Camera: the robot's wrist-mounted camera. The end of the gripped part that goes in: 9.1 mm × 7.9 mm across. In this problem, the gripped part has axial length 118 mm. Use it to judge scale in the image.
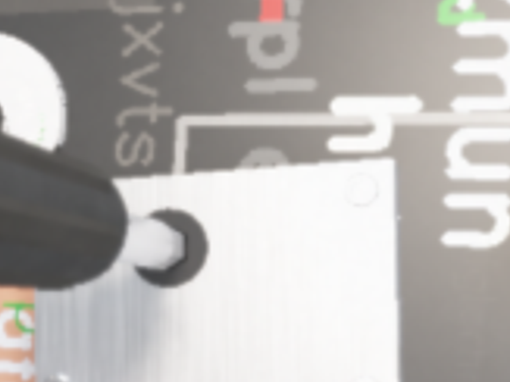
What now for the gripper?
It's lined up and straight, so slide it straight in.
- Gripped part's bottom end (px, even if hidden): (164, 247)
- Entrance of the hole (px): (167, 247)
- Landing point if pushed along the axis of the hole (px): (168, 247)
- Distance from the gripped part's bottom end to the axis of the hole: 0.1 mm
